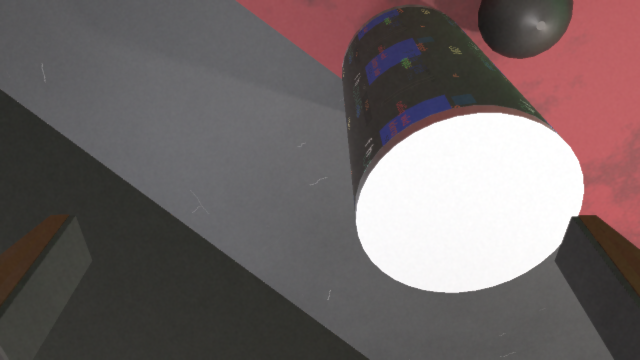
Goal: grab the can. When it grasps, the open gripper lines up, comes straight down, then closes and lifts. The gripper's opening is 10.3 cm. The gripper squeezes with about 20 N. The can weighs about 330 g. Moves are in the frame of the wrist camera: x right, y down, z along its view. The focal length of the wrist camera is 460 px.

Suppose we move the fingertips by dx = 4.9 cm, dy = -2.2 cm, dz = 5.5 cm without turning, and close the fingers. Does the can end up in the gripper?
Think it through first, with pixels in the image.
Open fingertips: [314, 151] and [621, 150]
Their height above the table: 9.6 cm
Way in: clear.
The fingers overlap it by 2.6 cm from their tips.
Width at the pads: 6.5 cm
Once gripped, the pads press on it head-on.
Weight: about 330 g
Center of mass: [427, 123], 0.7 cm horizontally from the middle of where it's gripped
The pads can hold that.
Answer: Yes

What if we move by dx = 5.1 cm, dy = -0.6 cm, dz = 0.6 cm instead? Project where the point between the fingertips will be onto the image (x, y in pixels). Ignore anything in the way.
[545, 207]

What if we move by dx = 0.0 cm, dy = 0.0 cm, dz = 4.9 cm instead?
[321, 218]

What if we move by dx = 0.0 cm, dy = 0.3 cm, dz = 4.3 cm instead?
[321, 230]
